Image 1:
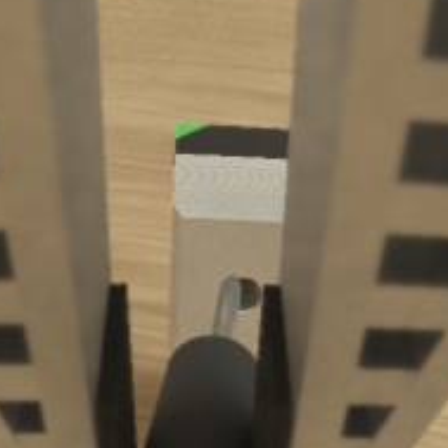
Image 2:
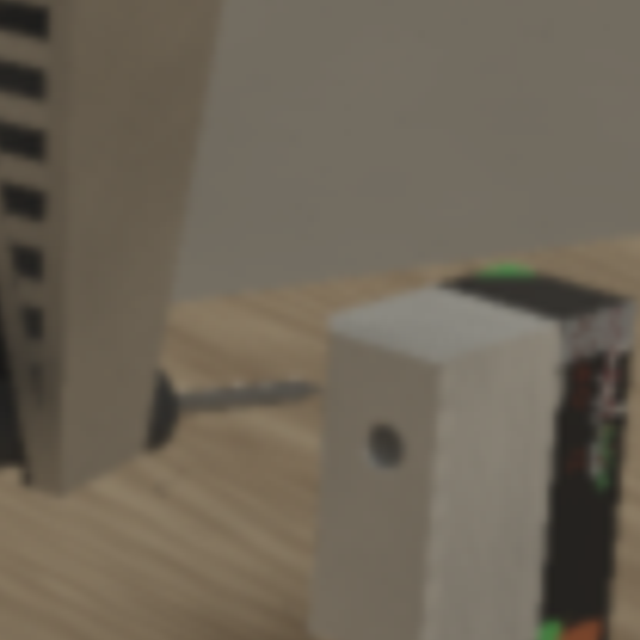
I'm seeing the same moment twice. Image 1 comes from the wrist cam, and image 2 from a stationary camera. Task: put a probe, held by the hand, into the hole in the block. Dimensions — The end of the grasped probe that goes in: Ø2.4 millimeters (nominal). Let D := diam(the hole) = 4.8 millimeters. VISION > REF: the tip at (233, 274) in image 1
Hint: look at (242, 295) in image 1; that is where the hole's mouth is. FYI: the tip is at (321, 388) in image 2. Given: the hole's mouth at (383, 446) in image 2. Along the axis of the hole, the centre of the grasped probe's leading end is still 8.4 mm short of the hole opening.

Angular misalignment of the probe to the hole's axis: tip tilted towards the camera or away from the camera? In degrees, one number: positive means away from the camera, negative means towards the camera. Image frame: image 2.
-3.8
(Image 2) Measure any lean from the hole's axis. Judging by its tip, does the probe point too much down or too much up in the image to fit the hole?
down
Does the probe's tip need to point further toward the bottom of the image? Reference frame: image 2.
No
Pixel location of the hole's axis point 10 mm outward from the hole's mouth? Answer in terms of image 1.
(246, 337)
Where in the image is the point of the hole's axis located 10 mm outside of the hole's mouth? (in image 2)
(321, 466)
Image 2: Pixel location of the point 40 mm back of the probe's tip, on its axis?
(24, 421)
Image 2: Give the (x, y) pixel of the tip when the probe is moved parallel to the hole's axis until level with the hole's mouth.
(373, 372)
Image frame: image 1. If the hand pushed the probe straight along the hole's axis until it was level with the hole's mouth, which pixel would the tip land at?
(230, 242)
